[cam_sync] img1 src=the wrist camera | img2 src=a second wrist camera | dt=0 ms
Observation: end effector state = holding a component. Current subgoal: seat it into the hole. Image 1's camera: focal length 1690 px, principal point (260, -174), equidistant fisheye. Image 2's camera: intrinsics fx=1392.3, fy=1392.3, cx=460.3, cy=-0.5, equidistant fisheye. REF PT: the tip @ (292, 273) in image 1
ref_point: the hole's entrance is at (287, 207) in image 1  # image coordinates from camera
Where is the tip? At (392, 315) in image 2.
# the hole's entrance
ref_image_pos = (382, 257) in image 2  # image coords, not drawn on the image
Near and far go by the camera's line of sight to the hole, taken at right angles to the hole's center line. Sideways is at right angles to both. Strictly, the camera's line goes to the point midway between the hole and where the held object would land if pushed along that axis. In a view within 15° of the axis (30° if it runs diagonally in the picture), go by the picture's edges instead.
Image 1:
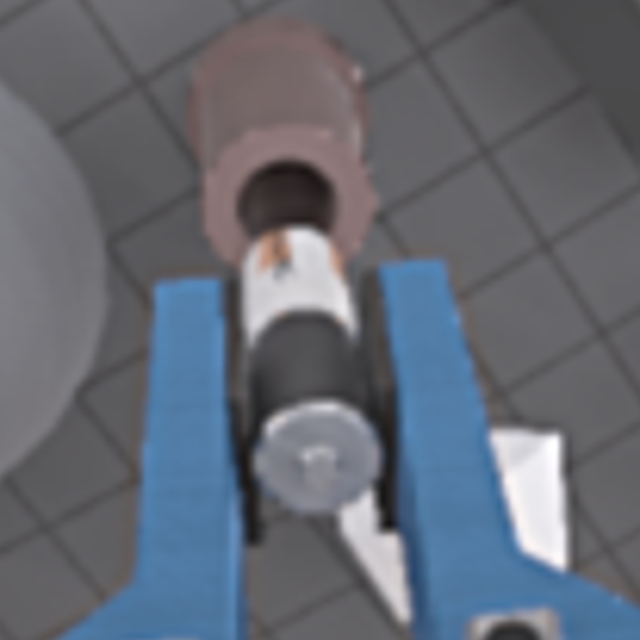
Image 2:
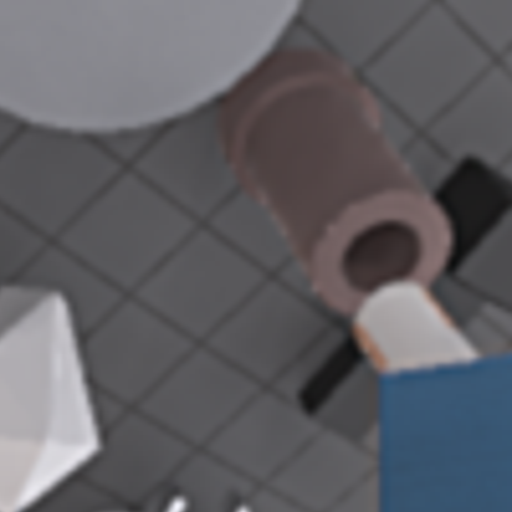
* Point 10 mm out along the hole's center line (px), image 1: (291, 241)
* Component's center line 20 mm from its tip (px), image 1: (302, 347)
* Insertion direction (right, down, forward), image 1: [-0.03, -0.16, 0.99]
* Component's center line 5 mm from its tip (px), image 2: (409, 338)
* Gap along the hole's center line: 11.3 mm
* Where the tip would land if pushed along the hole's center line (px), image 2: (360, 265)
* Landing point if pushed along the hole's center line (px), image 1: (288, 232)

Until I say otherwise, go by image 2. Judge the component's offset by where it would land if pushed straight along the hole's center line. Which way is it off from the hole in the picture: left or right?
Left

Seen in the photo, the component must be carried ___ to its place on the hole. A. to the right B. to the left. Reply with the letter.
A

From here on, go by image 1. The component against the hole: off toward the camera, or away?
away

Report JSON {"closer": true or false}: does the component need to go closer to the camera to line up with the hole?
{"closer": true}

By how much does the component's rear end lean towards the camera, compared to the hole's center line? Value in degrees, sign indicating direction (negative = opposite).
2.7

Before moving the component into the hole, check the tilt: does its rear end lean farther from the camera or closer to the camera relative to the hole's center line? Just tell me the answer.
Closer
